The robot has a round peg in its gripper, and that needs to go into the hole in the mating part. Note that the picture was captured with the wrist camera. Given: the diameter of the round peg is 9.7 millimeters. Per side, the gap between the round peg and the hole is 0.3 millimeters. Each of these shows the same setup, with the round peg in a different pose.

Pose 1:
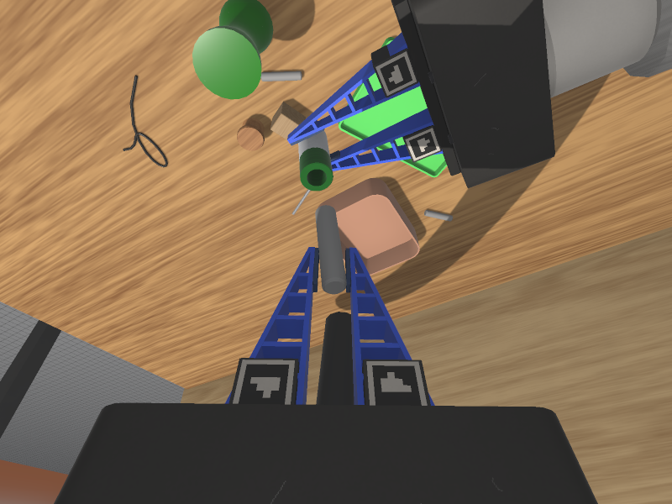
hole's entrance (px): [316, 177]

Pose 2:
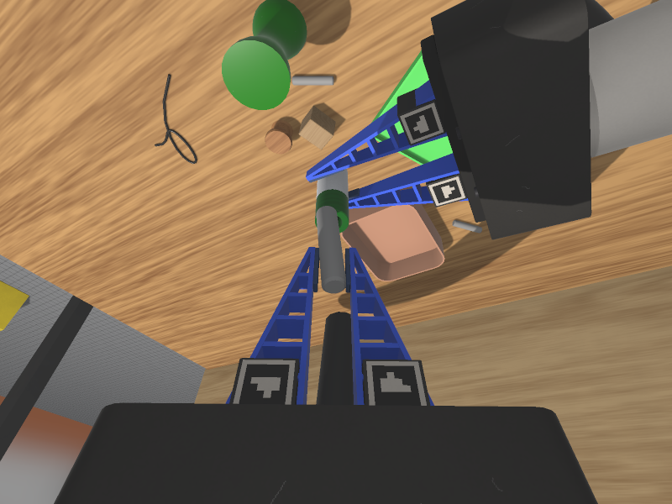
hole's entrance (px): [332, 222]
